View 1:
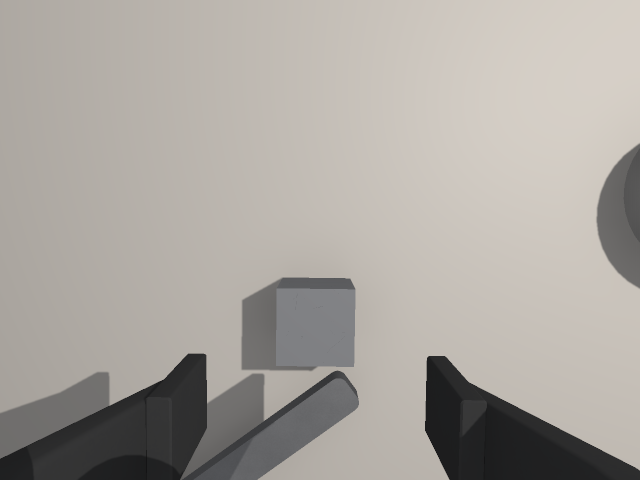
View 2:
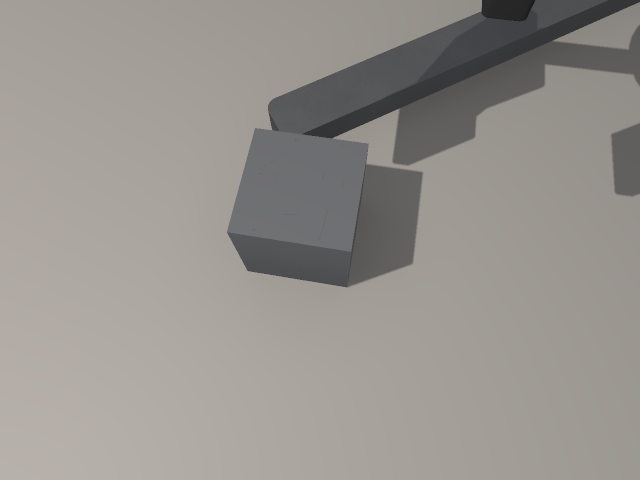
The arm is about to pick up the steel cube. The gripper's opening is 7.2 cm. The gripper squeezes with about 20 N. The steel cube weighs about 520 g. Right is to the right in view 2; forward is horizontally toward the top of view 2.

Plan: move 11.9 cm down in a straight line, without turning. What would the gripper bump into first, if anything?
Nothing
